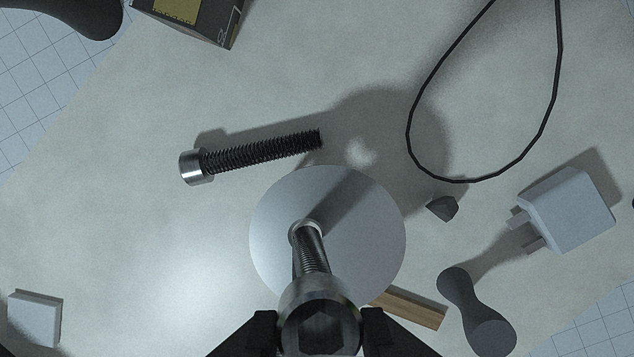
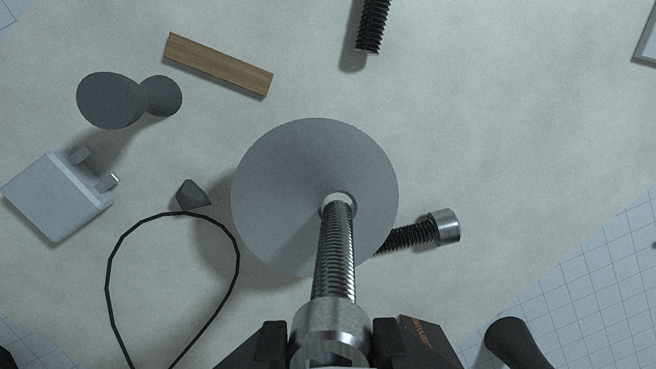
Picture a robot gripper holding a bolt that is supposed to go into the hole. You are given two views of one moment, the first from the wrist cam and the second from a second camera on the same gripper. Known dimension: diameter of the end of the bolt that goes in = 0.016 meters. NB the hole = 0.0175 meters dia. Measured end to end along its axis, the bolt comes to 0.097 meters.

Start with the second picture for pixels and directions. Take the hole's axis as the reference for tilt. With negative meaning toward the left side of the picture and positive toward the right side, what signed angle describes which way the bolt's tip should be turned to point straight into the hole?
-8°
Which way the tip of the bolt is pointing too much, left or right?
It points too much to the right.
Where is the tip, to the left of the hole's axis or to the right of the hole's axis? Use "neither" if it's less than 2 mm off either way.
neither
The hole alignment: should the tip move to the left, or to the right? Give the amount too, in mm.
Right, 0.6 mm
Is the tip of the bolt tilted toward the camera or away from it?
toward
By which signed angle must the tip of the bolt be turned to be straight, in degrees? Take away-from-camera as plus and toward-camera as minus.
+4°
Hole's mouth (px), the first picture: [306, 236]
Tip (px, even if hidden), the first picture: [306, 238]
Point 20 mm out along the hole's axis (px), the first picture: [303, 250]
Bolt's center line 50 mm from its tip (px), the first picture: [311, 272]
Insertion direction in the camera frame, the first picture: [0.05, -0.19, 0.98]
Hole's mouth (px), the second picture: [337, 208]
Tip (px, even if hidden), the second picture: [337, 212]
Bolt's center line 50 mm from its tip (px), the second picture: [334, 268]
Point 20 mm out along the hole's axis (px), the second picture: [341, 222]
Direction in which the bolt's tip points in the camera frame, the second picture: [0.05, -0.36, 0.93]
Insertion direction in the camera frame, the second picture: [-0.07, -0.27, 0.96]
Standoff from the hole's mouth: 5.2 mm
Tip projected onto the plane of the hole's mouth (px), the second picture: [336, 209]
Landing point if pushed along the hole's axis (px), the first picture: [307, 235]
